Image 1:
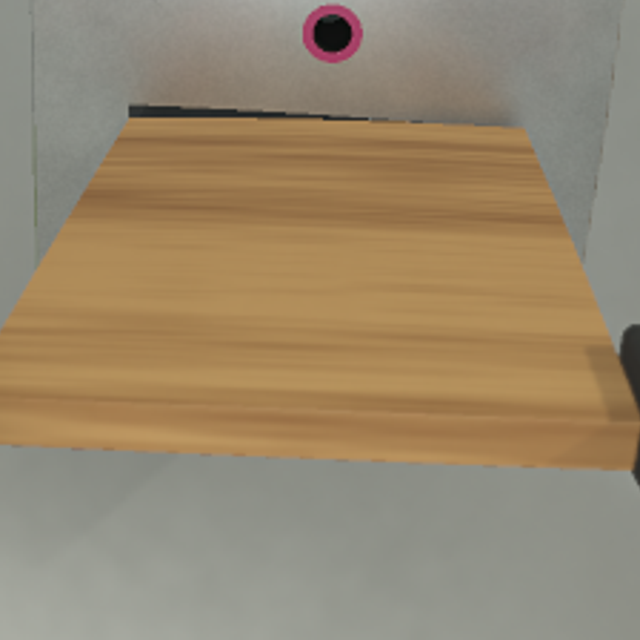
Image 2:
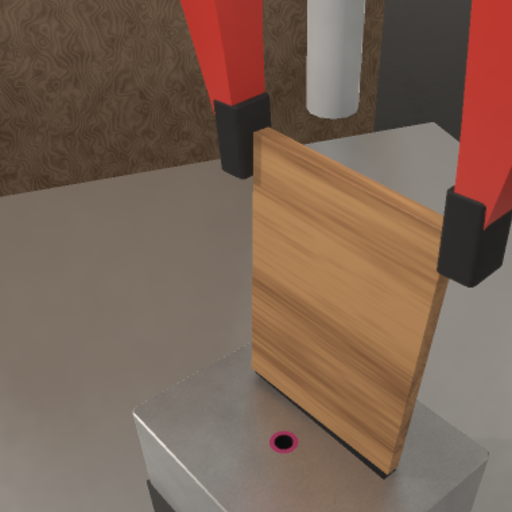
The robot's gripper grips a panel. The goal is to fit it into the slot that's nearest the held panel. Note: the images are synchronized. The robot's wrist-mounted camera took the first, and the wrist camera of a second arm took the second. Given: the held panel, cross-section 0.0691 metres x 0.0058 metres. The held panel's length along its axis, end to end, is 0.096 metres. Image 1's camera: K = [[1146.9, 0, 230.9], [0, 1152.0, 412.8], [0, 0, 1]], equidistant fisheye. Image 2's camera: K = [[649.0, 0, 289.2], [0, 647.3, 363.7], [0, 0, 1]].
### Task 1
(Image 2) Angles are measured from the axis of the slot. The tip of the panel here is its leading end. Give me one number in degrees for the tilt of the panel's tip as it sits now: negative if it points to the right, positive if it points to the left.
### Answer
+3°
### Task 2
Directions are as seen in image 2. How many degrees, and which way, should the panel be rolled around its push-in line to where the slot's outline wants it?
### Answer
3° clockwise.
